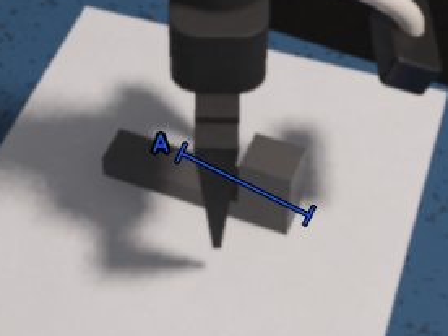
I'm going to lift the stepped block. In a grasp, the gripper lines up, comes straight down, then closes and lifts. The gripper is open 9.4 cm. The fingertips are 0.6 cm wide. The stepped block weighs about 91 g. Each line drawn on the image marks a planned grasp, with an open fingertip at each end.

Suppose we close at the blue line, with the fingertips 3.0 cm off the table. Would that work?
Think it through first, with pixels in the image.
Open fingertips: (181, 152) and (309, 215)
Way in: clear.
The fingers overlap it by 2.6 cm from their tips.
Width at the pads: 3.4 cm
Once gripped, the pads press on it head-on.
Weight: about 91 g
Center of mass: (225, 179), 3.6 cm horizontally from the middle of where it's gripped
The pads can hold that.
Answer: Yes
